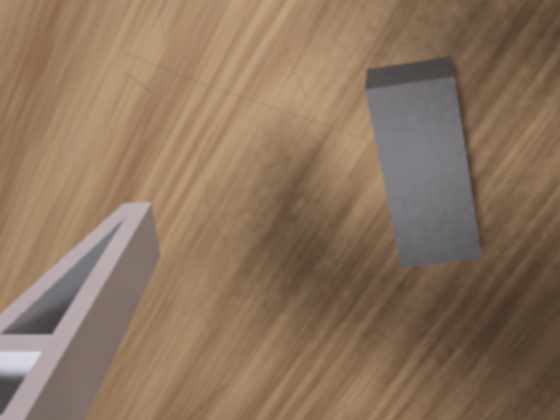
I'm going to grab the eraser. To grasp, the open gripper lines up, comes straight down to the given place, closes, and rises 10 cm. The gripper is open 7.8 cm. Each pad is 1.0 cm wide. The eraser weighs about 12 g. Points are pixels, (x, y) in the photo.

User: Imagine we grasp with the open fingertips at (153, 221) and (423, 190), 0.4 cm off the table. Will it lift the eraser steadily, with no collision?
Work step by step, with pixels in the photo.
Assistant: Way in: a finger hits the eraser at (426, 222).
Answer: No
